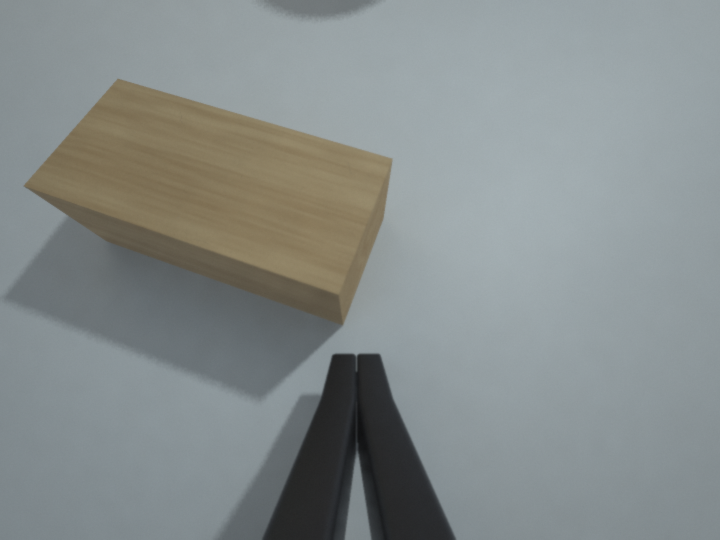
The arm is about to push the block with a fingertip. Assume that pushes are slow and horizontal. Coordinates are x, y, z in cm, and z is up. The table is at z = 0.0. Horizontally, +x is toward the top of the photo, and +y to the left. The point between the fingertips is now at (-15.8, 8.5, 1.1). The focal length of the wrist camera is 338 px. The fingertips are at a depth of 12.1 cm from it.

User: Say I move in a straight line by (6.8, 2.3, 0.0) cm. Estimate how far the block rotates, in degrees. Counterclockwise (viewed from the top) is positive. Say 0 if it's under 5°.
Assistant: 27
